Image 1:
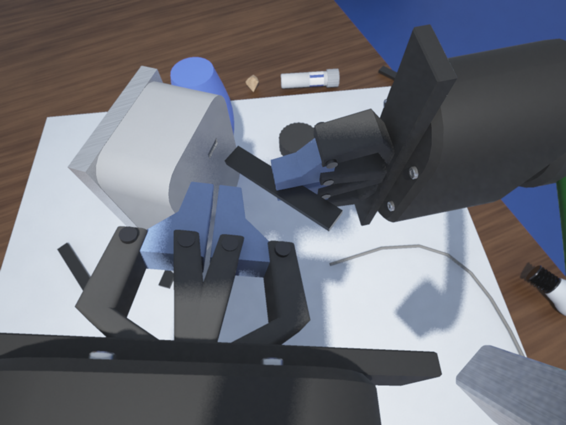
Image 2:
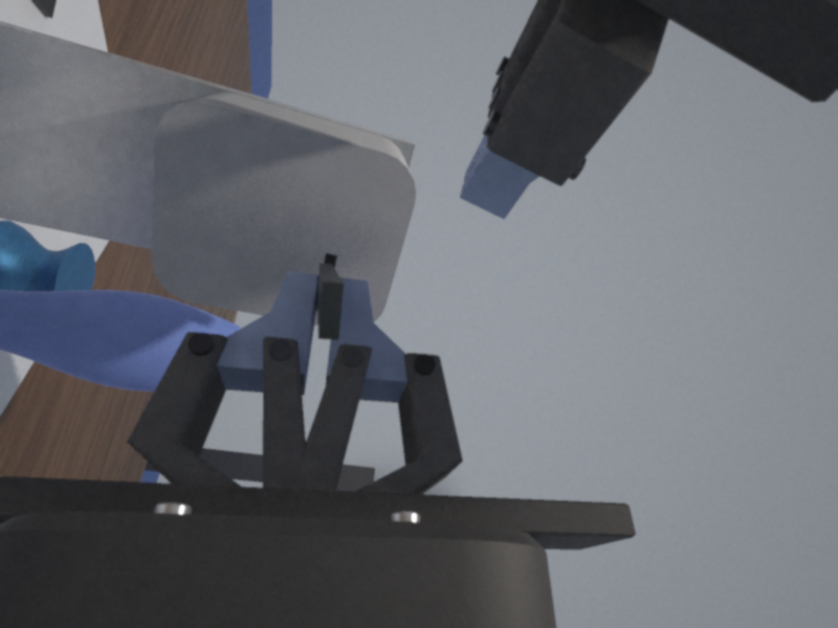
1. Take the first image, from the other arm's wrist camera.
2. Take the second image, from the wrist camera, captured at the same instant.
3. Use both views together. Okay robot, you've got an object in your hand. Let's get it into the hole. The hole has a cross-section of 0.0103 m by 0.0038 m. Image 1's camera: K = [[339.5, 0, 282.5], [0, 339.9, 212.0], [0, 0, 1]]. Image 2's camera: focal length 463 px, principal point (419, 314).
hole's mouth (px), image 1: (212, 148)
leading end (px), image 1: (232, 155)
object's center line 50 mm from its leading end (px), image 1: (318, 209)
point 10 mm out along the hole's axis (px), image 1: (232, 153)
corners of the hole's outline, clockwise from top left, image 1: (216, 137), (217, 142), (209, 159), (207, 154)
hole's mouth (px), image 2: (328, 269)
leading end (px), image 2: (324, 280)
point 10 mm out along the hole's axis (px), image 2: (326, 282)
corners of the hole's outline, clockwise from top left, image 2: (325, 252), (337, 255), (331, 284), (319, 282)
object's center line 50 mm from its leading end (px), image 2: (329, 304)
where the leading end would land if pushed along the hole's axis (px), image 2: (326, 267)
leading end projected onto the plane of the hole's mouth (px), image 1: (212, 150)

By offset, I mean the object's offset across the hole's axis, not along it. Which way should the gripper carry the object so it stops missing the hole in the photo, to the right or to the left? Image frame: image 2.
It should carry it to the right.

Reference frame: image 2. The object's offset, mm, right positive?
-0.9 mm

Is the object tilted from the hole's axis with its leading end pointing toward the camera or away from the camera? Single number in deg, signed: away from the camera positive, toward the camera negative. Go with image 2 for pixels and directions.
+20

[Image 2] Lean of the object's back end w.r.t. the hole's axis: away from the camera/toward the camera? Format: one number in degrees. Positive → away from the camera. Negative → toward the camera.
-20

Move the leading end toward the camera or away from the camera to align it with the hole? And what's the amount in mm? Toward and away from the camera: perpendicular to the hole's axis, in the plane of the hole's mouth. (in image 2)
away, 0.5 mm

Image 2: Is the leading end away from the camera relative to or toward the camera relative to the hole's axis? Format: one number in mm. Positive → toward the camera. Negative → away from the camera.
+0.5

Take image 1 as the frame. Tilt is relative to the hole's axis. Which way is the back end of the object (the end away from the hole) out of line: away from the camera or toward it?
Toward it
